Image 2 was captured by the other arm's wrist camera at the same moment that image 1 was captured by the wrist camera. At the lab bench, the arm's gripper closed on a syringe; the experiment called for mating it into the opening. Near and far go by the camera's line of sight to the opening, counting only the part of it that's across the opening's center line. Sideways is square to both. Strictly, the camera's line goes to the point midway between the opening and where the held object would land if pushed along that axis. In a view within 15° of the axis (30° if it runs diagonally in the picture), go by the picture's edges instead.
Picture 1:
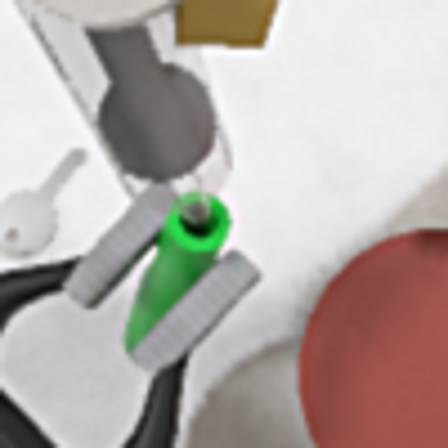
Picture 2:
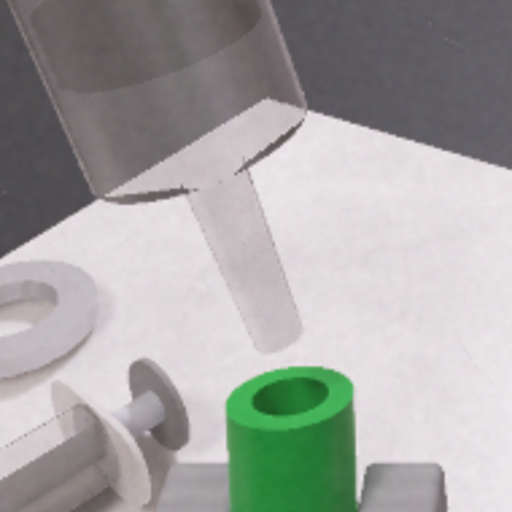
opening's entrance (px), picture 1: (199, 220)
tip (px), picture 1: (197, 211)
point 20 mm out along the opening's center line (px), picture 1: (216, 177)
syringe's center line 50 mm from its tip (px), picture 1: (135, 72)
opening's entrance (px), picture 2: (290, 396)
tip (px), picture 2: (279, 337)
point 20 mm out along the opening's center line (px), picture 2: (283, 203)
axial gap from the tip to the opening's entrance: 0.0071 m
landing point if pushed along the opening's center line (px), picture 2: (282, 405)
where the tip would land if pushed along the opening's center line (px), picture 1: (191, 225)
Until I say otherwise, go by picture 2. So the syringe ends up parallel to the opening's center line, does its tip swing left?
yes
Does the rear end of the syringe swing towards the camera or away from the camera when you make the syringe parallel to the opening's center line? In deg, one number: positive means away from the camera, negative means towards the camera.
8
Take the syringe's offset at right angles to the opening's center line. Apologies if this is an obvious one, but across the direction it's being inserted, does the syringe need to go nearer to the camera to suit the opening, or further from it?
further
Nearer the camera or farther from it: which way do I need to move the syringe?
Farther from it.
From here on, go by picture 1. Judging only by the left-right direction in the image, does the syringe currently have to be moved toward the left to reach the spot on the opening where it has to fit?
No
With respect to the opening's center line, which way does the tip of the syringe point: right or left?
right
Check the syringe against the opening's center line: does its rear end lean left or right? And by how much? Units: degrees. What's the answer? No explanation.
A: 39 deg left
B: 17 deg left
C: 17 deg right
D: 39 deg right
B
